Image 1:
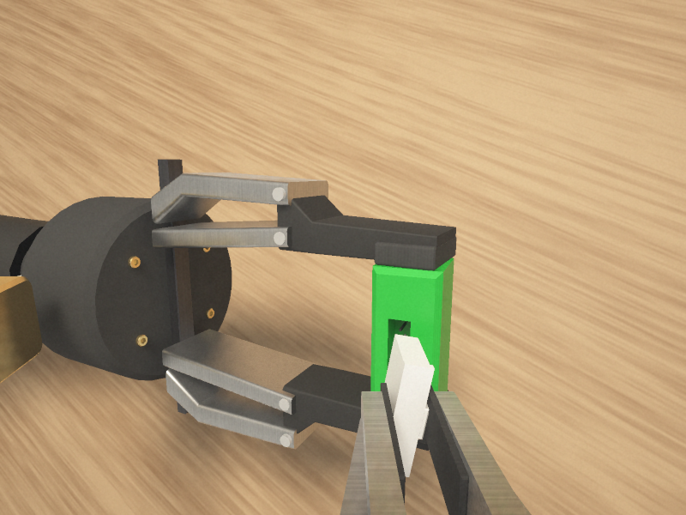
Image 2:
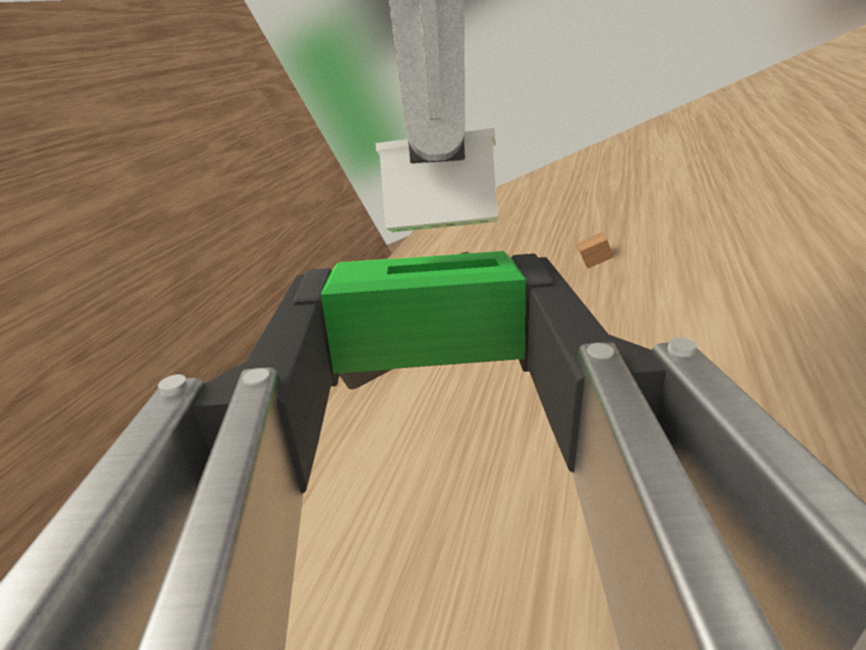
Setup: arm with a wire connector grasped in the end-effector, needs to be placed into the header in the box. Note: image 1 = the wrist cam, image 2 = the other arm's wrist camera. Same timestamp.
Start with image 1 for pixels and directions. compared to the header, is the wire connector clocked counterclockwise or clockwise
clockwise
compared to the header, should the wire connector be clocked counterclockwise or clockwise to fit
counterclockwise
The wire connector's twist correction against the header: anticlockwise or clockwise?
The twist correction is anticlockwise.
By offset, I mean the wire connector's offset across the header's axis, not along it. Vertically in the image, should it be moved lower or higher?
Higher
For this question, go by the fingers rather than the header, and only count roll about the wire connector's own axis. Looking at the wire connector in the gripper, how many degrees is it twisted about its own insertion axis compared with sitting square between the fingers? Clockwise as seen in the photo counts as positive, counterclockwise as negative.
10°
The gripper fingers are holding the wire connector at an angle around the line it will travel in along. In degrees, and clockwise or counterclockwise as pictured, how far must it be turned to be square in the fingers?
10 degrees, counterclockwise
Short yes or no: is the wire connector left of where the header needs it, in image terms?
No
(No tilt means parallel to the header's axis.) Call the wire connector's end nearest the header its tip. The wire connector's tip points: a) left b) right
a
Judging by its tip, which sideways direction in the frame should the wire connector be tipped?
Right
